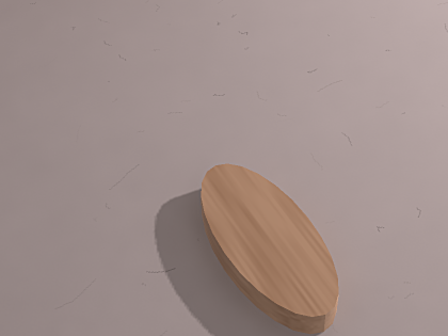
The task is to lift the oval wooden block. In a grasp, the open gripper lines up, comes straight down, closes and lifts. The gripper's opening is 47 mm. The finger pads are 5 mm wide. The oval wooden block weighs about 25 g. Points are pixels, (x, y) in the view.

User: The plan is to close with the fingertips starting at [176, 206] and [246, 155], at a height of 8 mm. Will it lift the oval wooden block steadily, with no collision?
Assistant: No.
